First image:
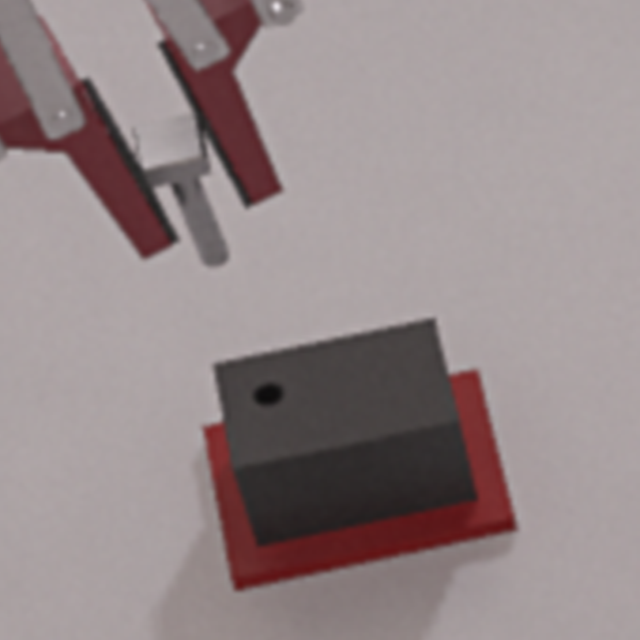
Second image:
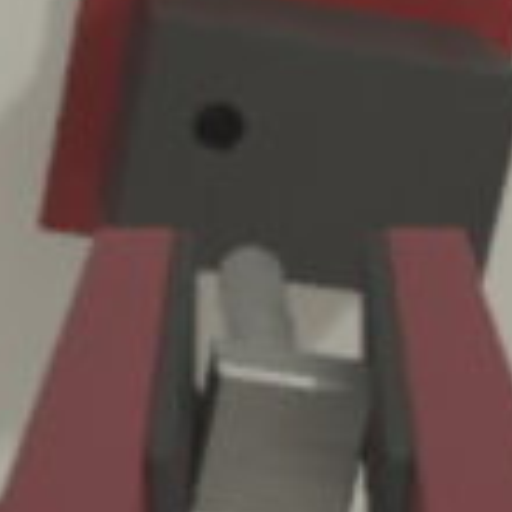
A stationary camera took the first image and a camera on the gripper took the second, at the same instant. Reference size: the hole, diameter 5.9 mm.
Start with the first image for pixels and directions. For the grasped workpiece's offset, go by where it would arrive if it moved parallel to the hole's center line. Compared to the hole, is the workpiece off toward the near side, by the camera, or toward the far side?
Toward the near side, 1.5 mm.
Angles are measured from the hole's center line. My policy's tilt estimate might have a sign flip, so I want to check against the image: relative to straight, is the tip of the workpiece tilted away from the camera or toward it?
The tip is tilted away from the camera.
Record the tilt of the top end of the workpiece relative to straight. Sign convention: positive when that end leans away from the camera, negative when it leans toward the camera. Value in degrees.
-2°
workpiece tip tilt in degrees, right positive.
4
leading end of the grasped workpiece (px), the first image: (215, 256)
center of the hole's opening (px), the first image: (268, 394)
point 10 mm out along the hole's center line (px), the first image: (258, 360)
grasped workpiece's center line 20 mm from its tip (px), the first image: (185, 183)
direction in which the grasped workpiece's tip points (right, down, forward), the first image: [0.07, 0.51, 0.86]
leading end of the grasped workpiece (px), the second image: (249, 277)
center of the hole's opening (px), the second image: (218, 128)
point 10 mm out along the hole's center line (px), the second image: (229, 155)
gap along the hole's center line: 41.4 mm
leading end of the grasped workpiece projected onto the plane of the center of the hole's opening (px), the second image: (199, 139)
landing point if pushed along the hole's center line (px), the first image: (259, 402)
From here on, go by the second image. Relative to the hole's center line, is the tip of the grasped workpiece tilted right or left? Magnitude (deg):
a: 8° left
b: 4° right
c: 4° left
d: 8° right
b
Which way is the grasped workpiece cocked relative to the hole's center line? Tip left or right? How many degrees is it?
4° right
